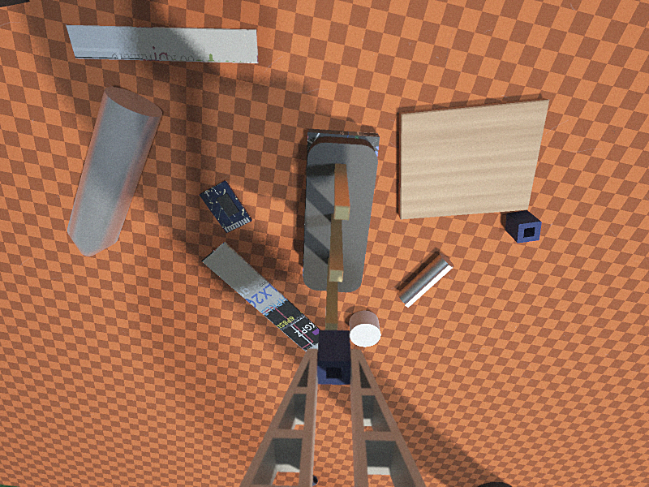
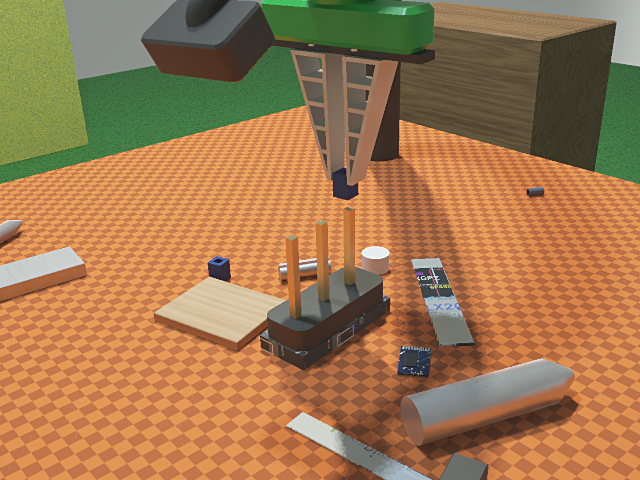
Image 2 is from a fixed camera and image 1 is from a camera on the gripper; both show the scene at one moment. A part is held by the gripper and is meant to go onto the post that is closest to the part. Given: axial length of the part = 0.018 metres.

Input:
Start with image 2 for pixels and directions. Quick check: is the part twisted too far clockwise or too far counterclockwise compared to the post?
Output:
counterclockwise

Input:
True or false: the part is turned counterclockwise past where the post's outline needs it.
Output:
True

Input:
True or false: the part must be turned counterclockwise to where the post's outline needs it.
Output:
False

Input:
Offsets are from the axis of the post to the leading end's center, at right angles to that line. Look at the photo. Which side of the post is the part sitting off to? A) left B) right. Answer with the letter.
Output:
A
